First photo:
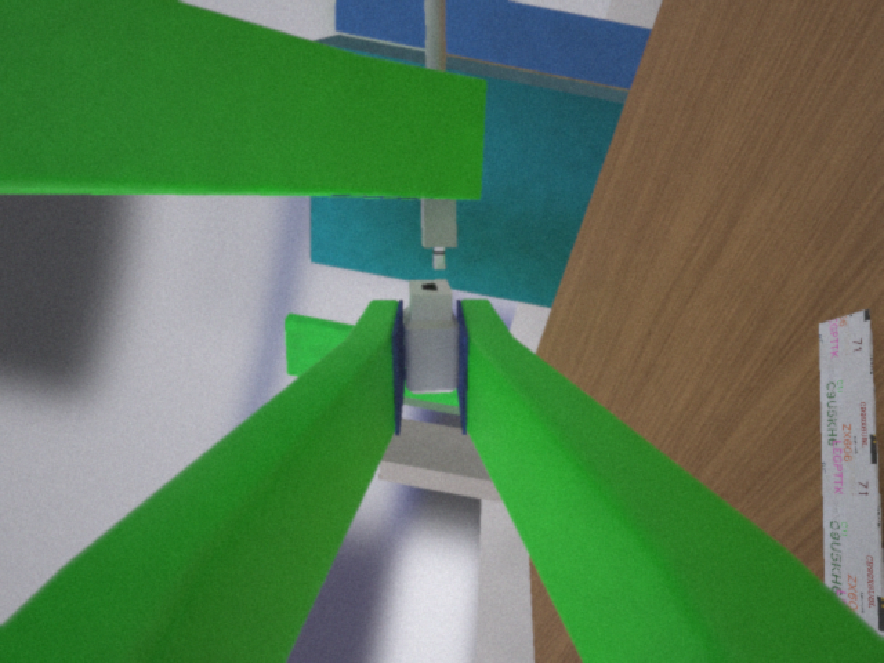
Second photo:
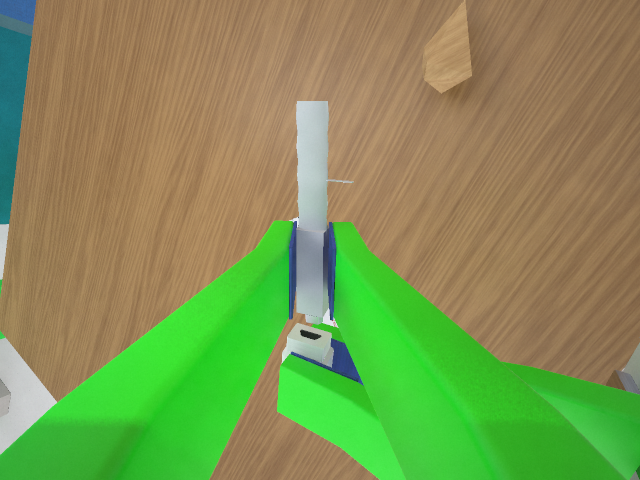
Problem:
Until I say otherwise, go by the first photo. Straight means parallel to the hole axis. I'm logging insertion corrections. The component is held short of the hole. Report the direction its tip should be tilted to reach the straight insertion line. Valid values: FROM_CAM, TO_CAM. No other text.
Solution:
FROM_CAM

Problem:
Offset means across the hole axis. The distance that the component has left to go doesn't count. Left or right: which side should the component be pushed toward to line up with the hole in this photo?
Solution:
left
